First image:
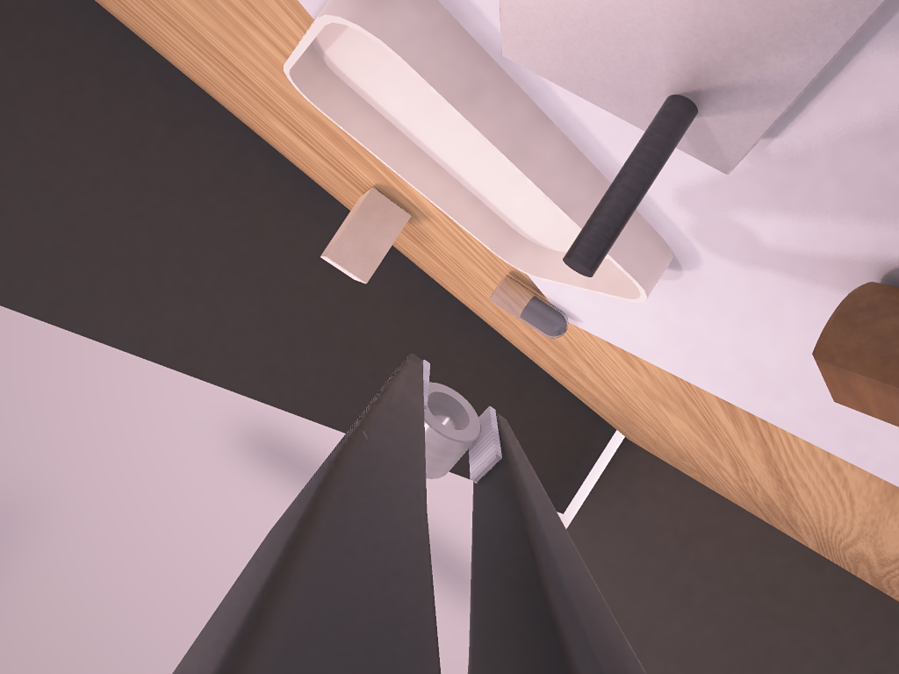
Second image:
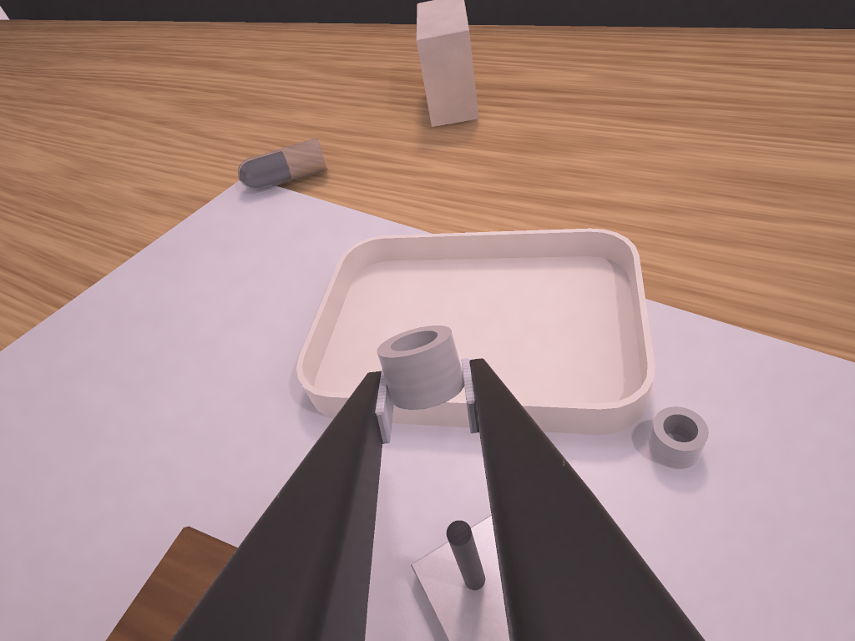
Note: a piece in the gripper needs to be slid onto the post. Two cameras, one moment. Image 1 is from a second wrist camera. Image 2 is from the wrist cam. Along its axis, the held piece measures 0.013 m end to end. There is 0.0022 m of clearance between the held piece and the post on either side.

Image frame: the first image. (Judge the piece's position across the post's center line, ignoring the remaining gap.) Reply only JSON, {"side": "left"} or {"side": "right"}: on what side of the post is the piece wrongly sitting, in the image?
{"side": "left"}
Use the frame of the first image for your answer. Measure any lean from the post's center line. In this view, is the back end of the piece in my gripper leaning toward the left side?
Yes
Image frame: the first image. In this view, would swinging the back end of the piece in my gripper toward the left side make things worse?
Yes
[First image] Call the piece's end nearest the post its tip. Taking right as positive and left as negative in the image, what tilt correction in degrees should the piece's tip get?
-5°
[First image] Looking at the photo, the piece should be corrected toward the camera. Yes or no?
Yes
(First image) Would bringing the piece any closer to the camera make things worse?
No
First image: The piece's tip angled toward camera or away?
toward
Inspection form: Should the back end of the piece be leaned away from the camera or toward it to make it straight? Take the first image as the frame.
The back end should be leaned 29° toward the camera.
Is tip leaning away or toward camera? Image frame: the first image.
toward
